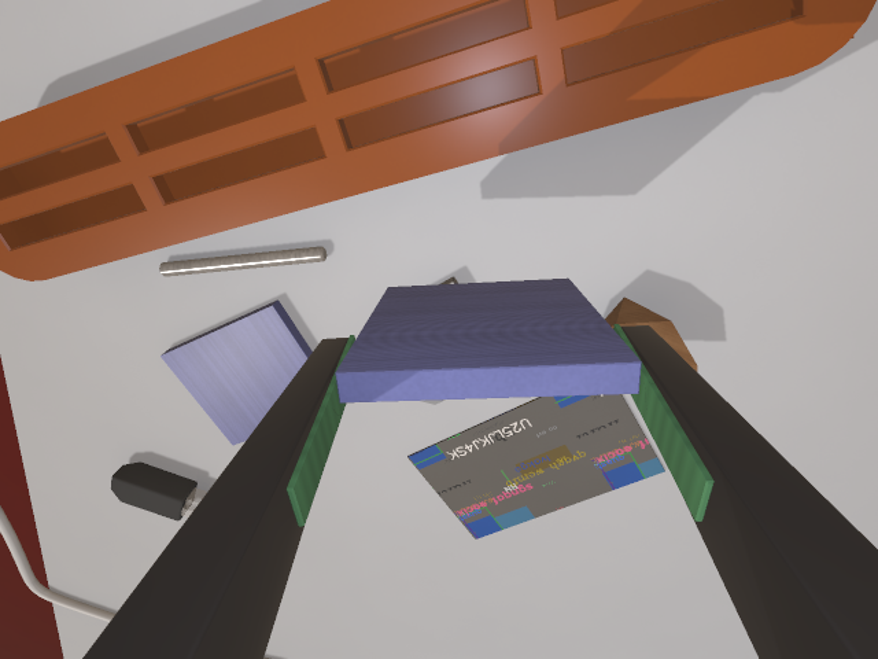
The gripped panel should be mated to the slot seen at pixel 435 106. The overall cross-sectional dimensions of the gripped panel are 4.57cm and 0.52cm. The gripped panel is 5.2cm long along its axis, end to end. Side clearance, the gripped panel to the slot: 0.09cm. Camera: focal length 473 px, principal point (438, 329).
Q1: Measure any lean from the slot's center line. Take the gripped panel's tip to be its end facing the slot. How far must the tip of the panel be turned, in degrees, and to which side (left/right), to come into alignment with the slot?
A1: 2 degrees, right

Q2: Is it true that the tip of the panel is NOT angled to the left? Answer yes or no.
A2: no

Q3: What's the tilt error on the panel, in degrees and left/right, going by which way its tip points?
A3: 2° left

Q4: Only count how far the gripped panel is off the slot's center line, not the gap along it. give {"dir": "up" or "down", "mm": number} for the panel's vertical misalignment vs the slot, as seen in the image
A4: {"dir": "down", "mm": 42.7}

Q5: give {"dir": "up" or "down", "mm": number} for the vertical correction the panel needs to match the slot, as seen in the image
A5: {"dir": "up", "mm": 42.7}

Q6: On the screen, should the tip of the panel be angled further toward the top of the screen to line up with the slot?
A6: Yes

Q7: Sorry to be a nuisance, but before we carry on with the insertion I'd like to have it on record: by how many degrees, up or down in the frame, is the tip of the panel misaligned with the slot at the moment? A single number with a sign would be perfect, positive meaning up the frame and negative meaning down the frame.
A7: -7°

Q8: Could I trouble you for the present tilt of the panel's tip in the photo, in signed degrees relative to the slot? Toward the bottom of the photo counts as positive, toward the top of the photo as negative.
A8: +7°

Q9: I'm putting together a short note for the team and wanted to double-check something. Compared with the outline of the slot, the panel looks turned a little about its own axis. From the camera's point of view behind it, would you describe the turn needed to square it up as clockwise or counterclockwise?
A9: Counterclockwise

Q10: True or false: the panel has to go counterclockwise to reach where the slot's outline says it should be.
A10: True.

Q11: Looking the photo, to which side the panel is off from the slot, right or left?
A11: Right

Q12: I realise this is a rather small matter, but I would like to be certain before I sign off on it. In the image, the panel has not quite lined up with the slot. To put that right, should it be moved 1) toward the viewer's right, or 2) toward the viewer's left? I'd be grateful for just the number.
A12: 2

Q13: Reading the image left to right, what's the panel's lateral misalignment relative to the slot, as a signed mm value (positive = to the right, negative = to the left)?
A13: +11.5 mm
